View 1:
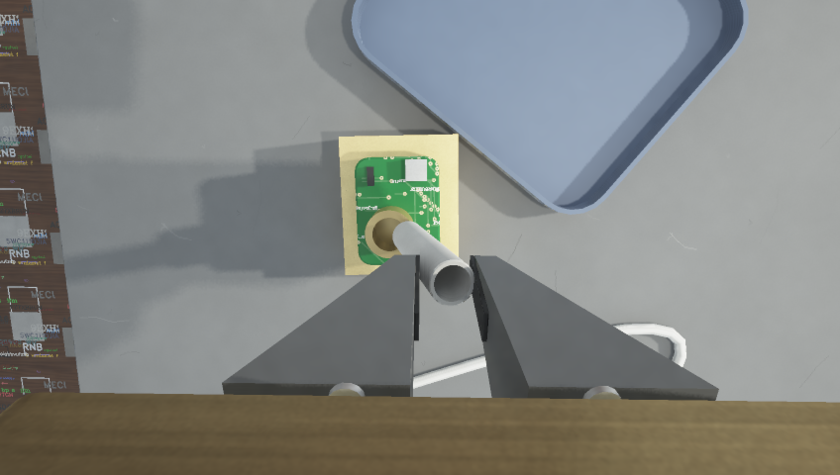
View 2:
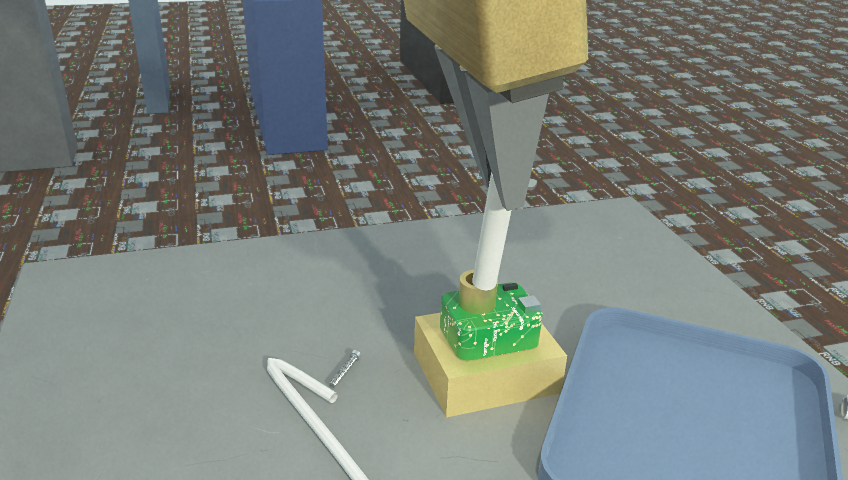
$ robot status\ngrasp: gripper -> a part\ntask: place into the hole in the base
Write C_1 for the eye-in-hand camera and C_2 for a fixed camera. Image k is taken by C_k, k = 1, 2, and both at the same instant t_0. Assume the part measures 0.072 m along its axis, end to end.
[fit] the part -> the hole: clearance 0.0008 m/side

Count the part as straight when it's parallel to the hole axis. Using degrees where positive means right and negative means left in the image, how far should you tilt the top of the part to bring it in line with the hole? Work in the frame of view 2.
-4°
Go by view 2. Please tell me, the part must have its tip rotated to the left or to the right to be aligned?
To the right.
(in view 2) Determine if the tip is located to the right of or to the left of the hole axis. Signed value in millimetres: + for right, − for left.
+3.1
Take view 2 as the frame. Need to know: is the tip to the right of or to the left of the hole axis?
Right
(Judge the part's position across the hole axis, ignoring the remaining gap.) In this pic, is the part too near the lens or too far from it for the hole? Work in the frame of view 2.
Too near
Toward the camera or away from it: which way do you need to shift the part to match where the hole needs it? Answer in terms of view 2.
Away
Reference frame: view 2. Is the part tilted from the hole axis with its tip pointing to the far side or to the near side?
Far side
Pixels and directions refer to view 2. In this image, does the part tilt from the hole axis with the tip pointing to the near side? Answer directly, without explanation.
No
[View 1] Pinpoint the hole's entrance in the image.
(389, 234)
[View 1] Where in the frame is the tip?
(408, 236)
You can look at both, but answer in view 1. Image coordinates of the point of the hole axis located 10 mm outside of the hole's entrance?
(387, 238)
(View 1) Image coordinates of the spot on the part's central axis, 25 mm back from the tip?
(419, 248)
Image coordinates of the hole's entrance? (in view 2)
(478, 279)
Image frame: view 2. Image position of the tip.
(484, 281)
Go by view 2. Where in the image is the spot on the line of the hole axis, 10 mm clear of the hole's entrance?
(480, 263)
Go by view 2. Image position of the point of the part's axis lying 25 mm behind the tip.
(490, 247)
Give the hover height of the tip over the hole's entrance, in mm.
3.4
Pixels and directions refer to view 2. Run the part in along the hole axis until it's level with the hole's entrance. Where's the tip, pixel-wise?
(483, 287)
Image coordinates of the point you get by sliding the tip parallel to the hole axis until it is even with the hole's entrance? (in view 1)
(408, 234)
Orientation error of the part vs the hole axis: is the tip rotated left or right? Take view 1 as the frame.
Left
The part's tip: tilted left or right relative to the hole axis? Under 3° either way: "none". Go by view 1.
Left
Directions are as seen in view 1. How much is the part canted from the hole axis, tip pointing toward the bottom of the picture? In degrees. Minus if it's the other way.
0
